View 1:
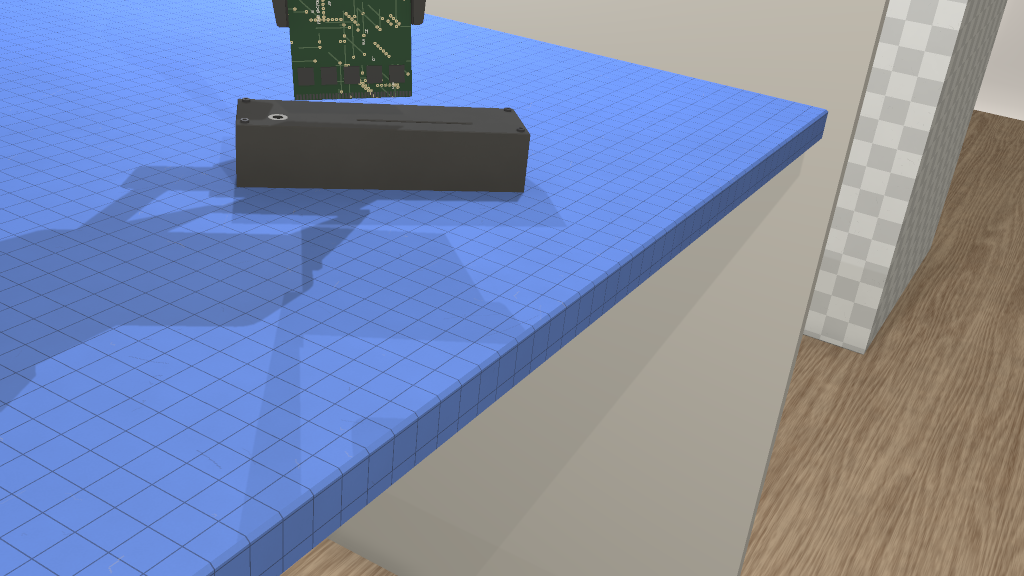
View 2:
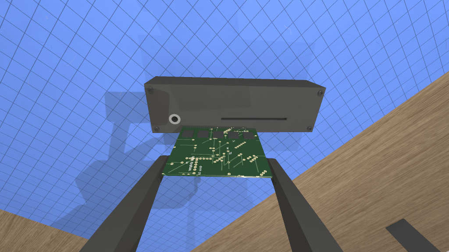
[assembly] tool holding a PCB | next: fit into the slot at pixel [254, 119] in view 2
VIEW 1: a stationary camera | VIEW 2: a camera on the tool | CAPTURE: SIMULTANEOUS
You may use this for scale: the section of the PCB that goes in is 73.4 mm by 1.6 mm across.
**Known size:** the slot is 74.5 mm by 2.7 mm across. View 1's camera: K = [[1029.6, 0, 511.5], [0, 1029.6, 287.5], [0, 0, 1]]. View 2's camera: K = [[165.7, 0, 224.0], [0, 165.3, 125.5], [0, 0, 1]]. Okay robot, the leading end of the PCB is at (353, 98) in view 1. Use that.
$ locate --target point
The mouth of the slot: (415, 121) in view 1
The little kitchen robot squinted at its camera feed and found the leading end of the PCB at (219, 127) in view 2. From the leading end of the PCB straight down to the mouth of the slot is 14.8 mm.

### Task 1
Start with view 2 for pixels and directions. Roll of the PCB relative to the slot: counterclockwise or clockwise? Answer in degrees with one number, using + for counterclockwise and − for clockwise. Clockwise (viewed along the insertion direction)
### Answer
0

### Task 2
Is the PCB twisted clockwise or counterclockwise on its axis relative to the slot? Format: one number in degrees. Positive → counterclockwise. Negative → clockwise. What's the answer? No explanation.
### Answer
0

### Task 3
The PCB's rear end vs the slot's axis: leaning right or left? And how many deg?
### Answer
5 degrees left

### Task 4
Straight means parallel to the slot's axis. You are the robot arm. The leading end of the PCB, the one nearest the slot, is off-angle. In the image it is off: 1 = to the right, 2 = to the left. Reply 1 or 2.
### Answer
1

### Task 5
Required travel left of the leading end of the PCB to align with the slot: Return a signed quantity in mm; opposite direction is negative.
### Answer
-38.1

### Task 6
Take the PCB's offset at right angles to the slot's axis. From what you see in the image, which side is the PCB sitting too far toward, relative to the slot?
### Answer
The left
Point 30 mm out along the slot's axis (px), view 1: (418, 76)
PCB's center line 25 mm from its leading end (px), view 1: (352, 59)
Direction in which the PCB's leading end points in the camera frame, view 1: [-0.03, 0.87, 0.49]
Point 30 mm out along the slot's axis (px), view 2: (262, 132)
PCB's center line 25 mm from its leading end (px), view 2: (218, 141)
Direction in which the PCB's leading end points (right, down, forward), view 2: [-0.01, -0.47, 0.88]
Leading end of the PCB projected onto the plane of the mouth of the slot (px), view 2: (218, 121)
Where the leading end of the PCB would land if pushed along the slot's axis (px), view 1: (353, 120)
